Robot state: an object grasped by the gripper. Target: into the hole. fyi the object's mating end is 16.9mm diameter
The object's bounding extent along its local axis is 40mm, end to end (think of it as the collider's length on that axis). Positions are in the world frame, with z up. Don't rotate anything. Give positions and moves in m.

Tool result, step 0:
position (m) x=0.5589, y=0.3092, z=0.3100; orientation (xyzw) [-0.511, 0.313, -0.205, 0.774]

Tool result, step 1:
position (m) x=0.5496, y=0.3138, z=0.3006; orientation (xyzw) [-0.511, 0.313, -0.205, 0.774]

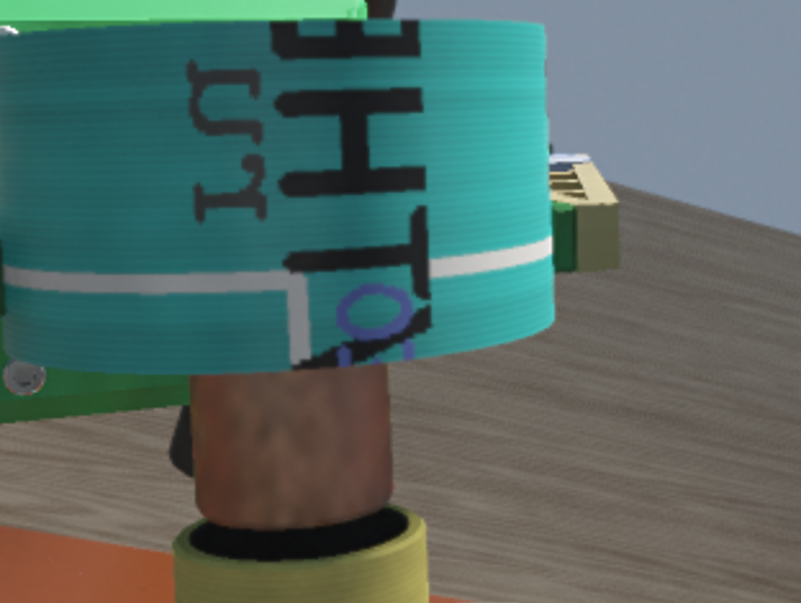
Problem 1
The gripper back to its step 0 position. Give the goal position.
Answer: x=0.5589, y=0.3092, z=0.3100
